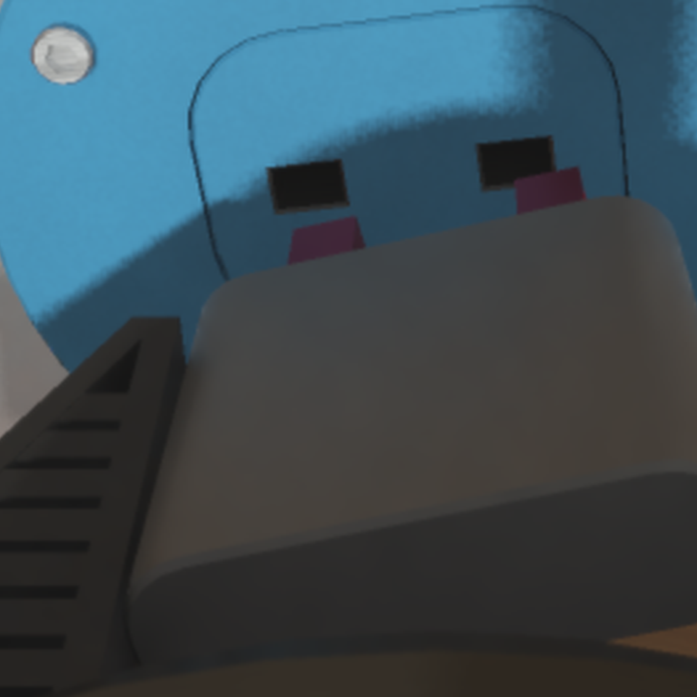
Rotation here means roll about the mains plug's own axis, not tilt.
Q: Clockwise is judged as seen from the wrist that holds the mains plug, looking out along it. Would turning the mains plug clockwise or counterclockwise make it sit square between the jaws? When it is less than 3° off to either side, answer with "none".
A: clockwise
